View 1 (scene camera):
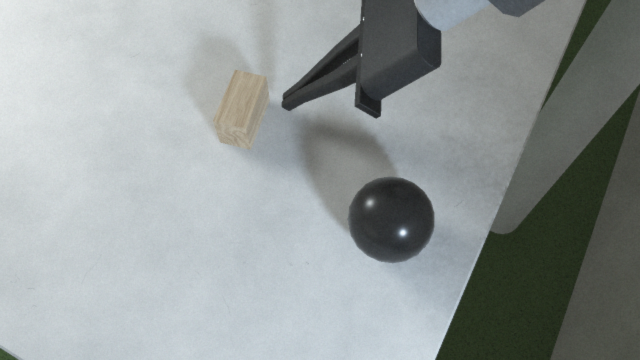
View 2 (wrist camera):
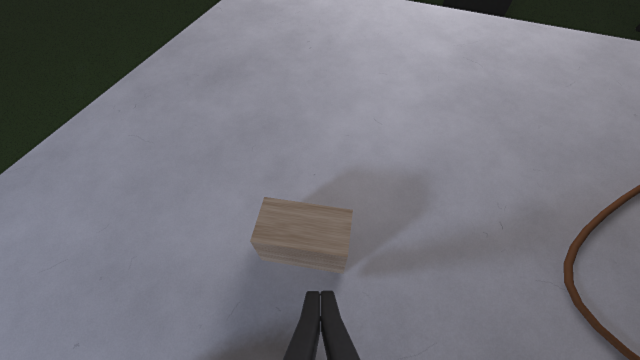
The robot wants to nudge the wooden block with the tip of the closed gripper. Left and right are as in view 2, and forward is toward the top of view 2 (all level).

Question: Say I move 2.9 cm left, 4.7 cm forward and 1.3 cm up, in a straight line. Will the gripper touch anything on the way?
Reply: Yes.

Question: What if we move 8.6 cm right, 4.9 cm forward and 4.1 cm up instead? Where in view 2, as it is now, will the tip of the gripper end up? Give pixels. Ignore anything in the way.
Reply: [483, 184]
